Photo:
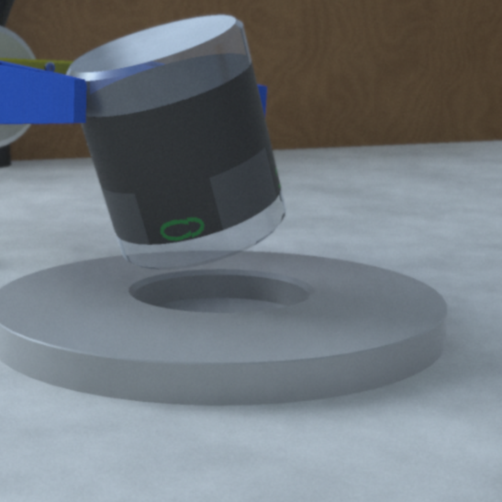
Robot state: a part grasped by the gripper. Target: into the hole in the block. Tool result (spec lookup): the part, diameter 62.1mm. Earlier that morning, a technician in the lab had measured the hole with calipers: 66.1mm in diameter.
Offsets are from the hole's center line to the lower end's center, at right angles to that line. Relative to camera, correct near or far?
Far
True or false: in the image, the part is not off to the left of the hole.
False
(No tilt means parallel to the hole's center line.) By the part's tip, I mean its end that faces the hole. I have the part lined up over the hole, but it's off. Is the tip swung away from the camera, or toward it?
Away from the camera.
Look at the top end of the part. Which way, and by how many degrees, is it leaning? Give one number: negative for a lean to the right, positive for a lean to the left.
+14°
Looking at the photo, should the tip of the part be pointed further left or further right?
It should be pointed further left.
